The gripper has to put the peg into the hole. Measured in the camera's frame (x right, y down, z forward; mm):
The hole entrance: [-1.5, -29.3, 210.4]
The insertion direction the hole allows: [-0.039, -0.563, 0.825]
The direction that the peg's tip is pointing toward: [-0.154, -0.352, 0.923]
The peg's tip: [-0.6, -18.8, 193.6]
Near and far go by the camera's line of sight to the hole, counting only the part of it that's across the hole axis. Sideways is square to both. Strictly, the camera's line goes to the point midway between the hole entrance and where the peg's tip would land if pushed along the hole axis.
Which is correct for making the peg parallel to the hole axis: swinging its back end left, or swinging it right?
Left
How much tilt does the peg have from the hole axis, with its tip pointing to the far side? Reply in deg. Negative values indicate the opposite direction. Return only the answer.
13
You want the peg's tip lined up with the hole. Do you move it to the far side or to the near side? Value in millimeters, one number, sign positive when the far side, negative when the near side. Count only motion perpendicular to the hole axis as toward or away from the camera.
0.8
